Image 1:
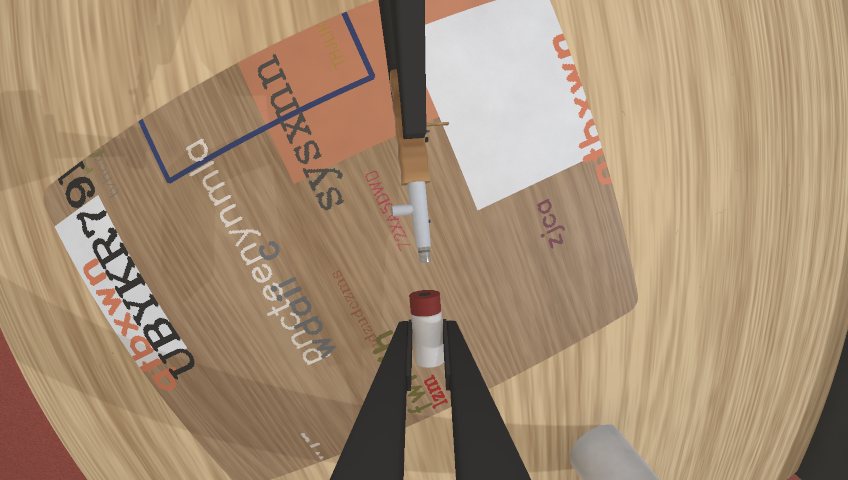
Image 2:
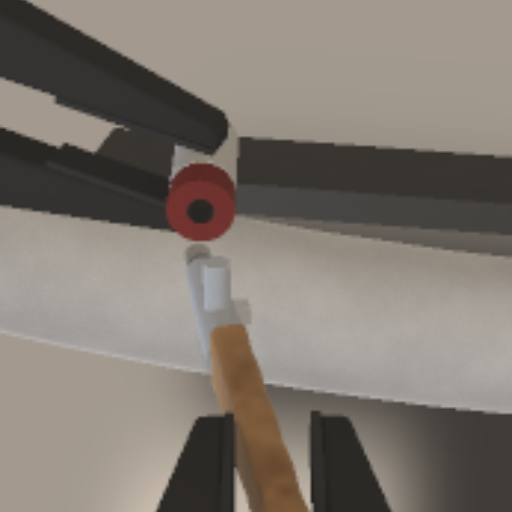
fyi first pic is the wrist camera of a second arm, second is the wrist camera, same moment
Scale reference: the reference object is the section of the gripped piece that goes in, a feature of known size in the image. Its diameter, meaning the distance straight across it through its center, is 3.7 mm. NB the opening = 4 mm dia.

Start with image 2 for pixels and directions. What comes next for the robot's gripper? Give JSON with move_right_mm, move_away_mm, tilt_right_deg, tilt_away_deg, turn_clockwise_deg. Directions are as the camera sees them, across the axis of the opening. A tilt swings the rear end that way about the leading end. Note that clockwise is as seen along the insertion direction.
{"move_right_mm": -0.1, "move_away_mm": -1.1, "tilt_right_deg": -11, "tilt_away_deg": 1, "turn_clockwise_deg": 0}
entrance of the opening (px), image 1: [424, 294]
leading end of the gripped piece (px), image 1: [425, 262]
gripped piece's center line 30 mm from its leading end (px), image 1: [414, 168]
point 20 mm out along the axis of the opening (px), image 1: [419, 232]
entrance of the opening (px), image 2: [200, 211]
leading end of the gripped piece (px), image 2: [197, 254]
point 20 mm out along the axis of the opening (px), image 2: [193, 284]
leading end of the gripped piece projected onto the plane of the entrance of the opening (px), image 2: [200, 218]
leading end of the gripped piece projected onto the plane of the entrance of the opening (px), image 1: [427, 293]
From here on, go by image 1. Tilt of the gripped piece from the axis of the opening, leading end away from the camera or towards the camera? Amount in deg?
towards, 11°
